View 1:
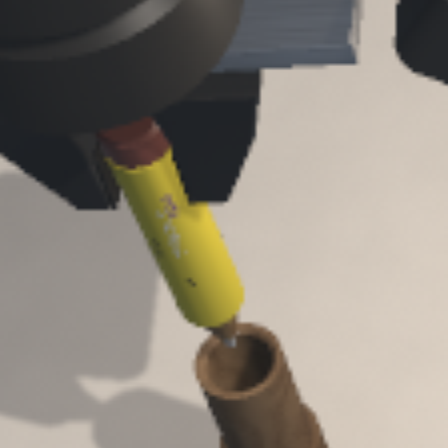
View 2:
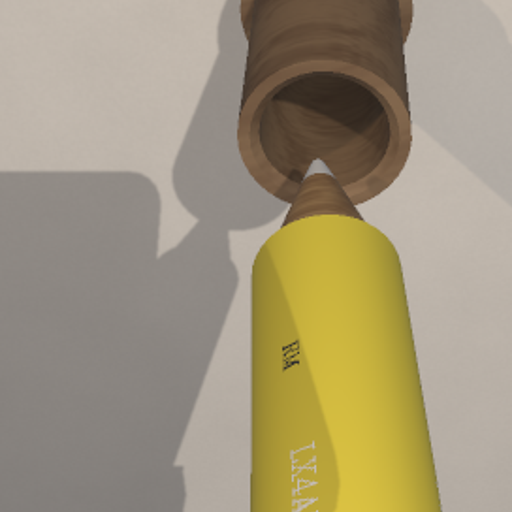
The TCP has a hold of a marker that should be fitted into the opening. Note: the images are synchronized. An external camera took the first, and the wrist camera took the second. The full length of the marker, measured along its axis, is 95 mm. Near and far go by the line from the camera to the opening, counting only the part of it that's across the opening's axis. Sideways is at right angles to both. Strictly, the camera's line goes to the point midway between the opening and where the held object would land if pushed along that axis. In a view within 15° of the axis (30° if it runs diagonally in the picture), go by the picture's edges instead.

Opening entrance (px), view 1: (238, 360)
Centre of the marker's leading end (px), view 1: (232, 344)
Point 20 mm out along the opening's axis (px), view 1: (219, 313)
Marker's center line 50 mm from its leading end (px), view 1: (180, 231)
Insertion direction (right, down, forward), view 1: [0.09, 0.51, 0.85]
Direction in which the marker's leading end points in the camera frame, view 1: [0.10, 0.46, 0.88]
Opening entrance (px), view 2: (324, 138)
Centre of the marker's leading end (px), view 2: (317, 164)
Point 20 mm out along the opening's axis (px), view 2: (323, 233)
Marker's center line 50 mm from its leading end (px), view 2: (343, 484)
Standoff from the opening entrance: 0.0058 m
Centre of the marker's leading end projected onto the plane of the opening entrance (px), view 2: (318, 139)
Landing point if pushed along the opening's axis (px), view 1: (237, 357)

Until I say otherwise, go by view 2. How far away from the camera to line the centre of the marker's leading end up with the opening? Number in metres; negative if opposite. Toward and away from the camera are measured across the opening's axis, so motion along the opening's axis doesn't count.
-0.0002

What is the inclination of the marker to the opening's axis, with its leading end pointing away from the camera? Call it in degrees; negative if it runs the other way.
0

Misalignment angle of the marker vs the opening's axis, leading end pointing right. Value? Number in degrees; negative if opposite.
-3
